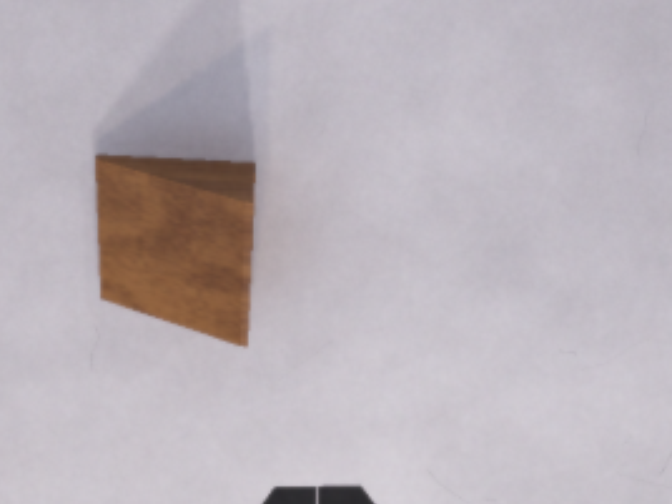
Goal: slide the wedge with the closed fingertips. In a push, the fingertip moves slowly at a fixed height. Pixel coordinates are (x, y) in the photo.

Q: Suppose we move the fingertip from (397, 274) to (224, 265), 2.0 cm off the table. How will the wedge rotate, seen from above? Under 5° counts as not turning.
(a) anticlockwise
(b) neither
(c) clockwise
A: b
